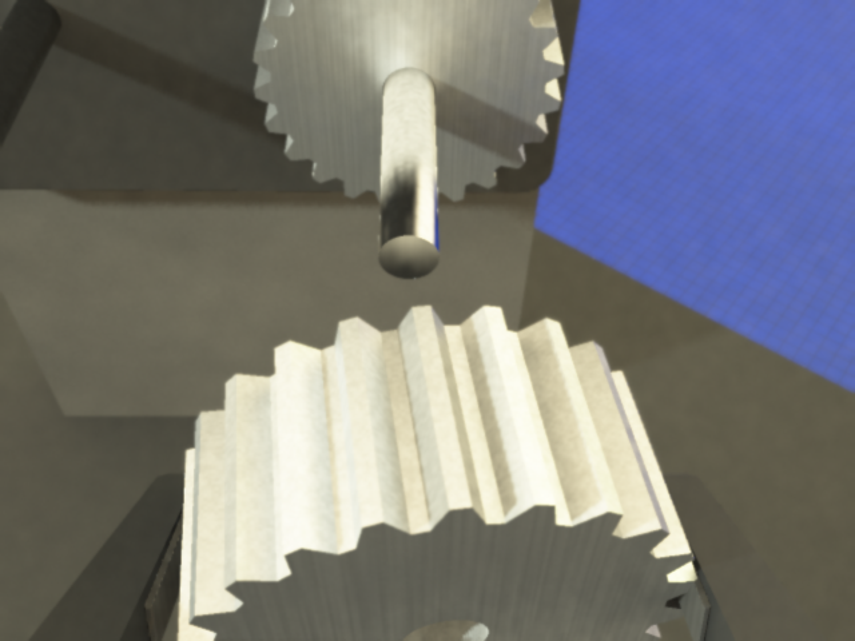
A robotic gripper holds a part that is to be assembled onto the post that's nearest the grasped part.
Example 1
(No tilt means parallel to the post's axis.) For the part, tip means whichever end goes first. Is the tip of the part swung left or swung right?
It's swung left.
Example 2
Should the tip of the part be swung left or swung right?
It should be swung right.
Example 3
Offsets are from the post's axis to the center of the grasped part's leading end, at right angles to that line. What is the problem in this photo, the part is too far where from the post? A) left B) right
B
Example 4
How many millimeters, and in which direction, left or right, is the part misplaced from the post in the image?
1 mm, right
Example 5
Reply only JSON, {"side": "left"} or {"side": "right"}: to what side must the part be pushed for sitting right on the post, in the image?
{"side": "left"}
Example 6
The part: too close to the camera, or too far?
Too far
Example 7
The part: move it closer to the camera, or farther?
Closer
